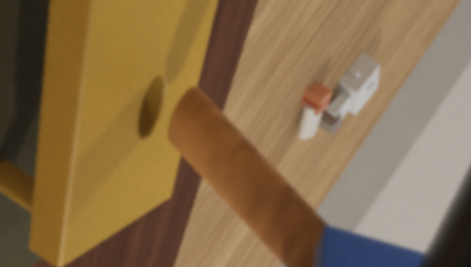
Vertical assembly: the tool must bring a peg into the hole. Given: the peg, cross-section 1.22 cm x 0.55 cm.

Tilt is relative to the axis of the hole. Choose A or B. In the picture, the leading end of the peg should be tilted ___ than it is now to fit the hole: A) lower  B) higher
A
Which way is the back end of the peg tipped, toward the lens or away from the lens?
Toward the lens
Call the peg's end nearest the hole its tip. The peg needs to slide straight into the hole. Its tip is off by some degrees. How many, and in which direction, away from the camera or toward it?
6 degrees, away from the camera.
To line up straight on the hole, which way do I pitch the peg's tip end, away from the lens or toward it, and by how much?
Toward the lens, 6°
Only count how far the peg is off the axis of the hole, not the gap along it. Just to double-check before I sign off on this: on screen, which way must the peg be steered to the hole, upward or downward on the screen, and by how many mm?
Downward, 1.9 mm
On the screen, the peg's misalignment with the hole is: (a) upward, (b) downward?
(a) upward
